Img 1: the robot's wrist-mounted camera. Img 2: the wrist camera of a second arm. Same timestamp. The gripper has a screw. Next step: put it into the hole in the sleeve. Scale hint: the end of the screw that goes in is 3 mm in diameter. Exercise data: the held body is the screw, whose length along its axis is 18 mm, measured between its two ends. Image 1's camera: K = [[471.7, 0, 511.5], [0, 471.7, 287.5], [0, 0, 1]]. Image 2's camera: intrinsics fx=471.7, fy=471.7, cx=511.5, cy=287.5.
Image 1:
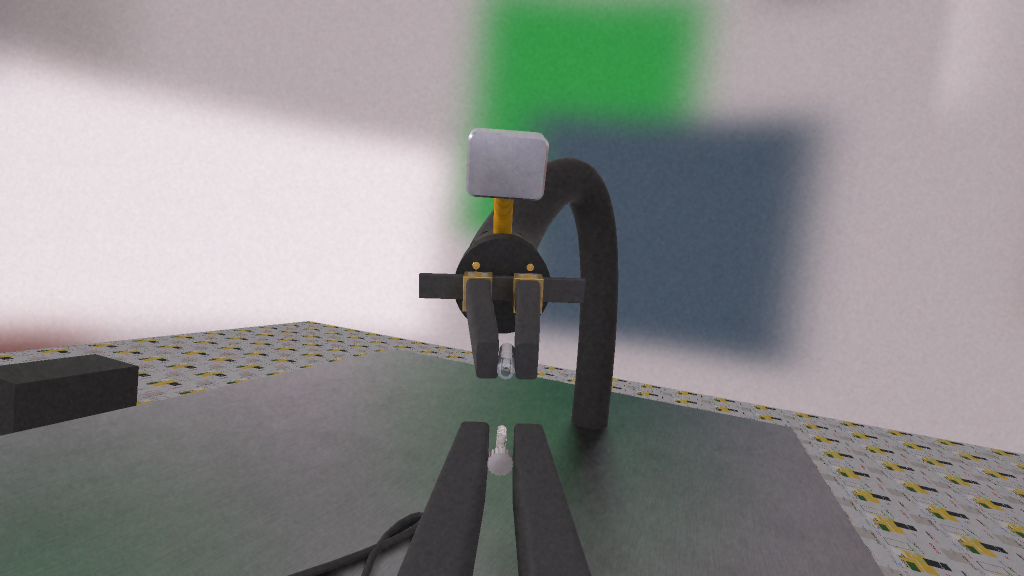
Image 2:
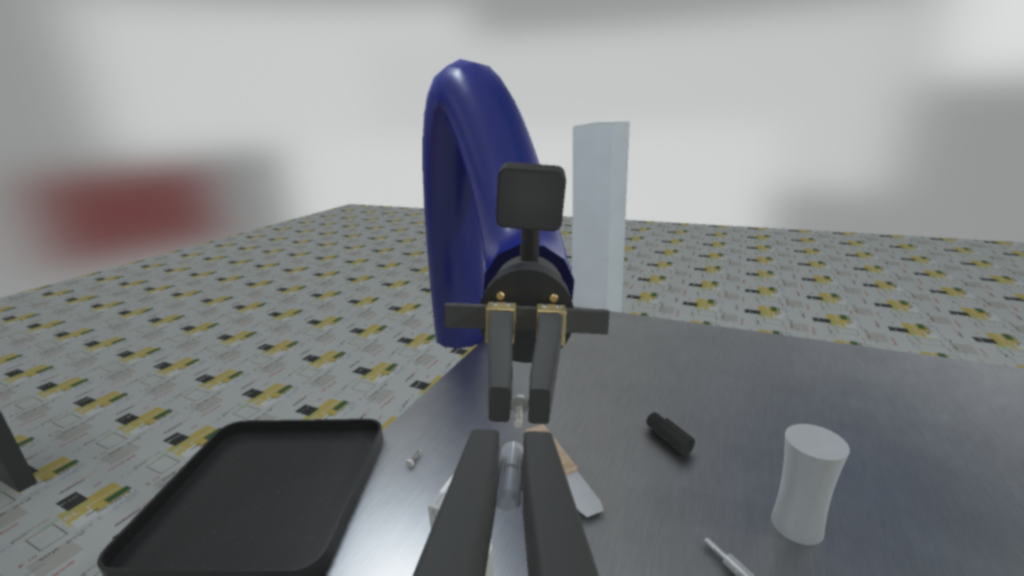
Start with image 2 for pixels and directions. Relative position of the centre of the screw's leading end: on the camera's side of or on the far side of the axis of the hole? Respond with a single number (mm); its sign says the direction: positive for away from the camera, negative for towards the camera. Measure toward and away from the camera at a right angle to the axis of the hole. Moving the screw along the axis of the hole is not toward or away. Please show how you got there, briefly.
Image 2: leading end at [517, 424], hole at [513, 450]
Image 1: leading end at [501, 429], hole at [505, 371]
Let g be the gap along the axis, d the offset away from image 2's camera, and s the offset to the right in image 2
s ≈ 0.6 mm
In image 2 it looks 8.9 mm out along the axis: 0.52 g - 0.86 d = 8.9
In image 1 it looks 17.5 mm out along the axis: 0.38 g + 0.92 d + 0.08 s = 17.5
Solving: g = 28.8 mm, d = 7.1 mm
Answer: 7.1
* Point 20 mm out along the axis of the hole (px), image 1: [504, 396]
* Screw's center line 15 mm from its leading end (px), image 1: [500, 458]
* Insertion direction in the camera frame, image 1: [0.01, -0.22, 0.98]
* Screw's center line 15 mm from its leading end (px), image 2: [519, 405]
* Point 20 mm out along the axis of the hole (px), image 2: [516, 417]
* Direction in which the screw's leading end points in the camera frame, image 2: [-0.06, 0.19, -0.98]
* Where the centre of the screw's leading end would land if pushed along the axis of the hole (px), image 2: [513, 471]
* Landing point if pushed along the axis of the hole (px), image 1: [504, 389]
